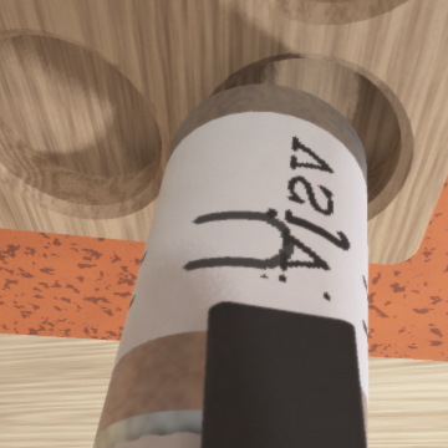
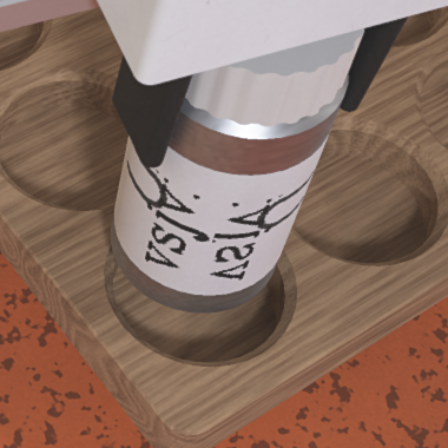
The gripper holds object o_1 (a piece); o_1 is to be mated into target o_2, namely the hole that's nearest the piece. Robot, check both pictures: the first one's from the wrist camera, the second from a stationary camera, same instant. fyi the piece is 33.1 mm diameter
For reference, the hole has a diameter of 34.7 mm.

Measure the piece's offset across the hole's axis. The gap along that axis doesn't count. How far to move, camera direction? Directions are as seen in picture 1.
1.3 mm away from the camera.
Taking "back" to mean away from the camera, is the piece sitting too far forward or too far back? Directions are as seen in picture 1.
too far forward
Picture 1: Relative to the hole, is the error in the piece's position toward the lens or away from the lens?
Toward the lens
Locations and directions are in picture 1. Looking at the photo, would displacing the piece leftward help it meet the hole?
No
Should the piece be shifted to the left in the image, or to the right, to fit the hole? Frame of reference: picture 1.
It should be shifted to the right.
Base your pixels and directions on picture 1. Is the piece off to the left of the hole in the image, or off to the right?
It's off to the left.
